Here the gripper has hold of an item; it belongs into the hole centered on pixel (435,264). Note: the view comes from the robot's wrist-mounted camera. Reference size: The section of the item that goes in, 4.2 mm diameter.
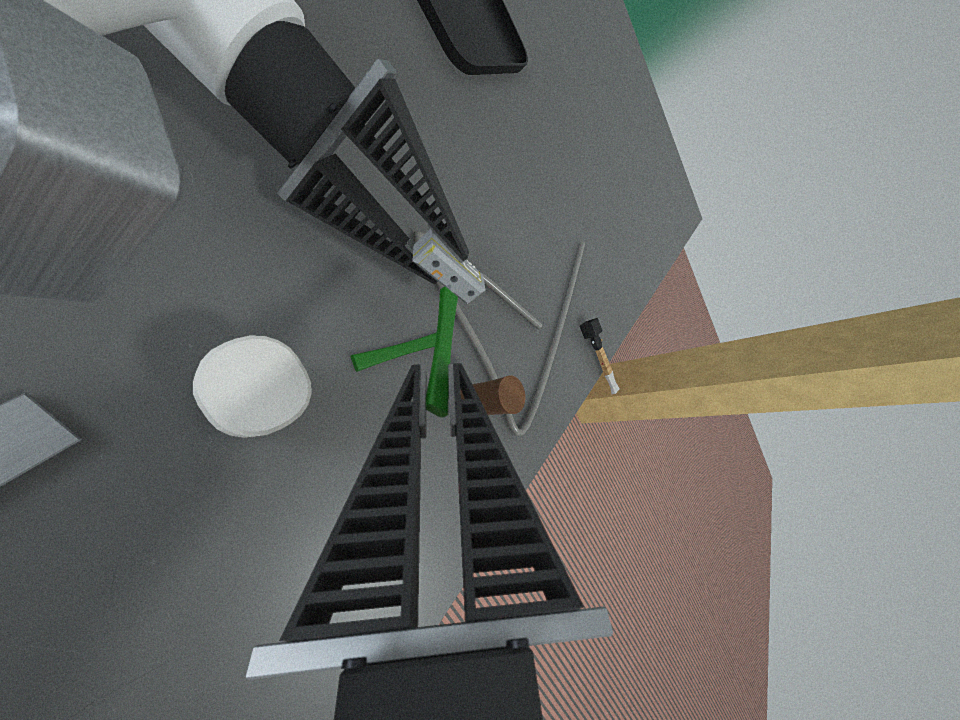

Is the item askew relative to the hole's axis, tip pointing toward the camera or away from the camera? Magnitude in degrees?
Away, 0.1°
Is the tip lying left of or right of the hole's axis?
Right
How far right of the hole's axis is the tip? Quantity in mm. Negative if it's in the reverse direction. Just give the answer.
7
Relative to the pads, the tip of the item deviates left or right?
Right
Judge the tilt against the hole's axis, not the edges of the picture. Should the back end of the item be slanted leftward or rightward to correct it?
It should be slanted rightward.
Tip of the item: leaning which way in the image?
Right
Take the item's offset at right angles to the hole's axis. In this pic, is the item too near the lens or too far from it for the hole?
Too far
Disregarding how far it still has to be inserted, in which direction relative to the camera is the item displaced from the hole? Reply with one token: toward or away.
away
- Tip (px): x=449, y=287
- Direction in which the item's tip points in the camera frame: [0.01, -0.75, 0.66]
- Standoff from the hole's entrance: 18 mm
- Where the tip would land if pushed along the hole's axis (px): x=448, y=268
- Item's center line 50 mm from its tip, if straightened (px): x=453, y=355
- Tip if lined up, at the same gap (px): x=435, y=282
